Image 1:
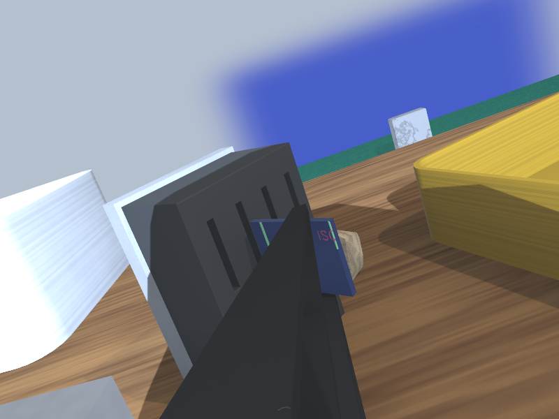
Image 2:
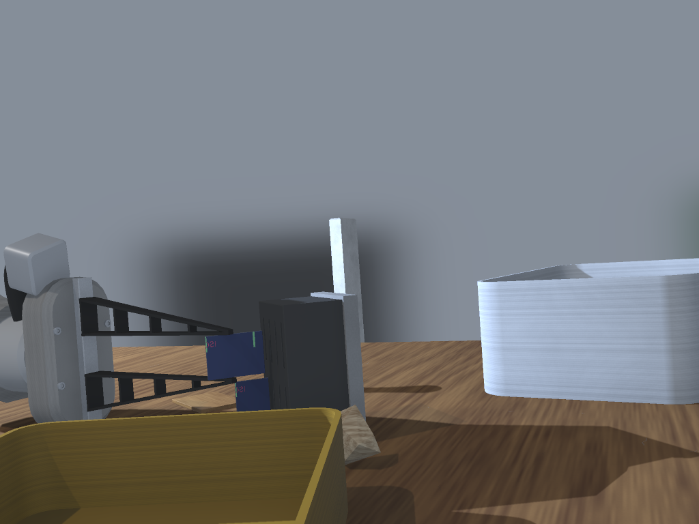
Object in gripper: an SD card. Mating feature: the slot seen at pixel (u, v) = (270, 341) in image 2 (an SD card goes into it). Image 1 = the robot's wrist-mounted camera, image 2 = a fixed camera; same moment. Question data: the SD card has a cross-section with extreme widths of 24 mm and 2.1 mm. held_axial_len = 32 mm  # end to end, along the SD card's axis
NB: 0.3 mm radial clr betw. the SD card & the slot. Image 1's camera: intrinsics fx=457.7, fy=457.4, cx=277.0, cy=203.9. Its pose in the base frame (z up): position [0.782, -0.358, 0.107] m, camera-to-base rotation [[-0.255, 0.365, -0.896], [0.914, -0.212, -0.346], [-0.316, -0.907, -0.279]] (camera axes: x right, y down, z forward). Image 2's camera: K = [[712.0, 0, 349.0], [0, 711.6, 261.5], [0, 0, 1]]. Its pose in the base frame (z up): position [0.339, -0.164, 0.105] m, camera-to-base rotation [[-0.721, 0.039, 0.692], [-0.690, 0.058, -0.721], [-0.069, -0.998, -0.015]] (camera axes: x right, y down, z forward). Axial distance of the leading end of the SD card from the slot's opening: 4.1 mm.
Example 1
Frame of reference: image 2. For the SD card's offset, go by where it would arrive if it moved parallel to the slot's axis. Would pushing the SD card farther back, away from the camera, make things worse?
Yes
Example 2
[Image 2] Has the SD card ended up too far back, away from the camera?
Yes
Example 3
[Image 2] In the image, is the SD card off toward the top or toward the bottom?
Bottom
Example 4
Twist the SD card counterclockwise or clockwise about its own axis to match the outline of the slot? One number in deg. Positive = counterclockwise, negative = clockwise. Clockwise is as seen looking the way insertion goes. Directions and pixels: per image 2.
0
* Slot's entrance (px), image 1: [251, 236]
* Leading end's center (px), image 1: [263, 253]
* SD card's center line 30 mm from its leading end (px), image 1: [337, 257]
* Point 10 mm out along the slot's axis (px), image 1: [272, 236]
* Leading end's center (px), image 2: [263, 351]
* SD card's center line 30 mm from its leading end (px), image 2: [210, 358]
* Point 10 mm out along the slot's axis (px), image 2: [252, 343]
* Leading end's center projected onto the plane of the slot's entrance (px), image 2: [270, 350]
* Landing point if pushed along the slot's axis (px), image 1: [255, 253]
